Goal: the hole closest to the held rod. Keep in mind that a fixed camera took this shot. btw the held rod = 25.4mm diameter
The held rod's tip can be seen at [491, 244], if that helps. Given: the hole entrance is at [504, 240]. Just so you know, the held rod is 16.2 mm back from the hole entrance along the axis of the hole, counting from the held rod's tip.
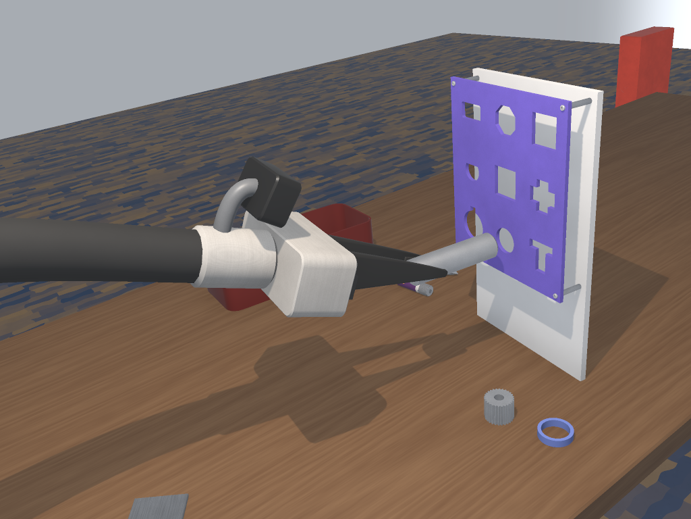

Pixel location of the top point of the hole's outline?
[500, 228]

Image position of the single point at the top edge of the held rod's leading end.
[487, 234]

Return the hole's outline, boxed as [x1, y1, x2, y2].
[496, 227, 513, 253]

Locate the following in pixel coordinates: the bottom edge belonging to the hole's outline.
[509, 253]

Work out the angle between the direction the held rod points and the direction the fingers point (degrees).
23 degrees

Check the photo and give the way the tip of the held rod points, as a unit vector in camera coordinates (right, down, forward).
[0.89, -0.30, 0.34]

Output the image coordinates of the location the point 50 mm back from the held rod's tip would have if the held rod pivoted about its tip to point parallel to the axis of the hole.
[449, 259]

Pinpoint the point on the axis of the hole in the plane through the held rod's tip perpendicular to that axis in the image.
[491, 245]

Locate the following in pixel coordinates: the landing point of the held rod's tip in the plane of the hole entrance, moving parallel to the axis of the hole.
[504, 239]

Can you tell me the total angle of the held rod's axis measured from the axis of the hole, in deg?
3 degrees
